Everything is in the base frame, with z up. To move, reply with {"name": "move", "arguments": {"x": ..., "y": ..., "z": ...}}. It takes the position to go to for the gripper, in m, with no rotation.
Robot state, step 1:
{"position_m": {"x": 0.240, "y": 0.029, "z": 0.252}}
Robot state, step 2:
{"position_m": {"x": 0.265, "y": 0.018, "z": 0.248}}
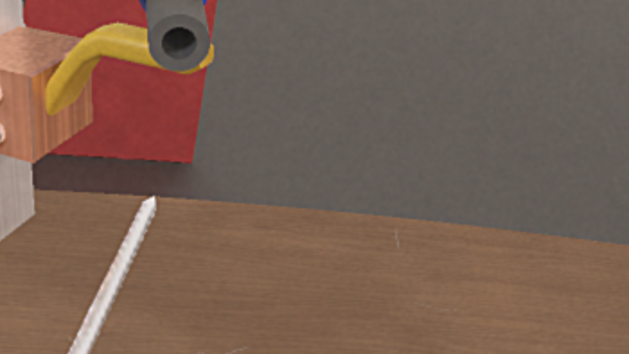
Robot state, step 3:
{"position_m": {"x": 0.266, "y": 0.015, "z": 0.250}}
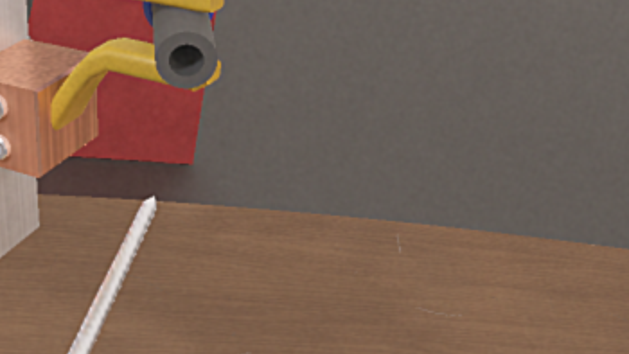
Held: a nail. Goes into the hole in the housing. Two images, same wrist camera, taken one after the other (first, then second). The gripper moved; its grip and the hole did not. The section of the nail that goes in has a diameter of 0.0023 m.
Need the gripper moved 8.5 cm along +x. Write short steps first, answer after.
Now at {"x": 0.266, "y": 0.015, "z": 0.250}
Move by {"x": 0.085, "y": 0.000, "z": 0.000}
x: 0.266 + 0.085 = 0.351
y: 0.015 + 0.000 = 0.015
z: 0.250 + 0.000 = 0.250
=> {"name": "move", "arguments": {"x": 0.351, "y": 0.015, "z": 0.250}}

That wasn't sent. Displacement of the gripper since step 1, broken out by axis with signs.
{"x": 0.026, "y": -0.014, "z": -0.002}
